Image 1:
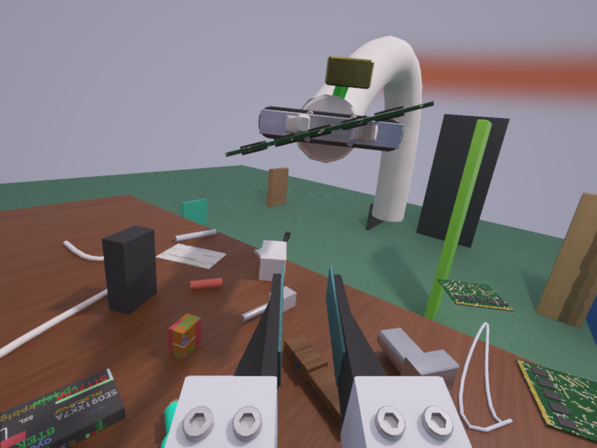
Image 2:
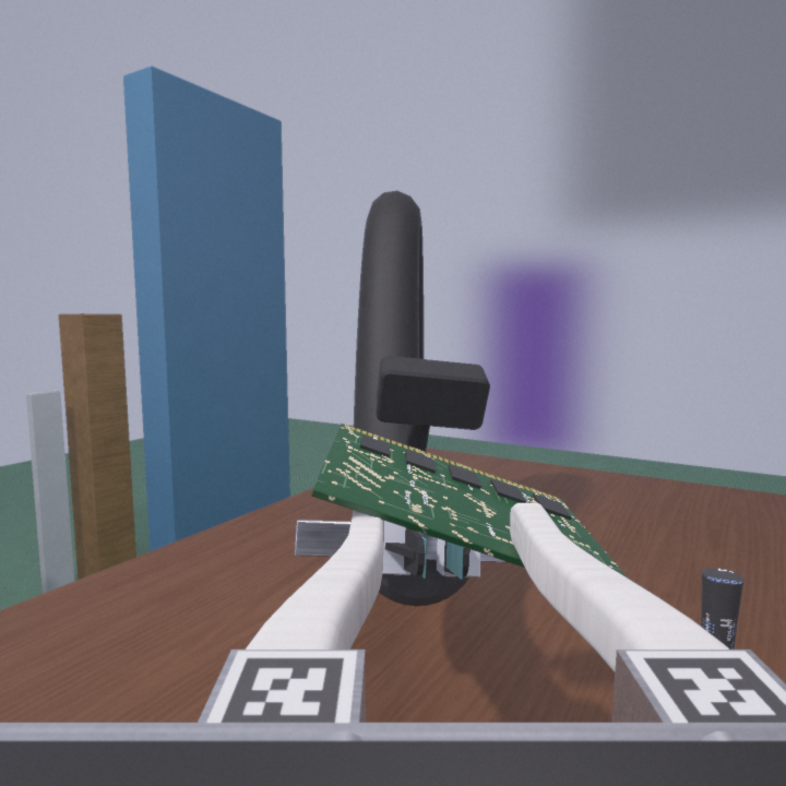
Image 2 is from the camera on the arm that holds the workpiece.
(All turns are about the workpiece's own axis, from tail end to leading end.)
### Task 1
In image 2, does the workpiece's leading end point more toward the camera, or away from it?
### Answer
Away
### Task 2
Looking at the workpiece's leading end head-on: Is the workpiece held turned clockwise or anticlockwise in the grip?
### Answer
Anticlockwise
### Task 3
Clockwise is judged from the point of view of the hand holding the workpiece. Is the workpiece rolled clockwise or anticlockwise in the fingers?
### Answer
Clockwise
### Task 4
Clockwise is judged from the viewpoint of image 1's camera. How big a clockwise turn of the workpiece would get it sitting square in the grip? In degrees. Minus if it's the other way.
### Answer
19
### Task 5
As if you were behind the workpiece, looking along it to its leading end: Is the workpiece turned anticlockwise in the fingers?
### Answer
No
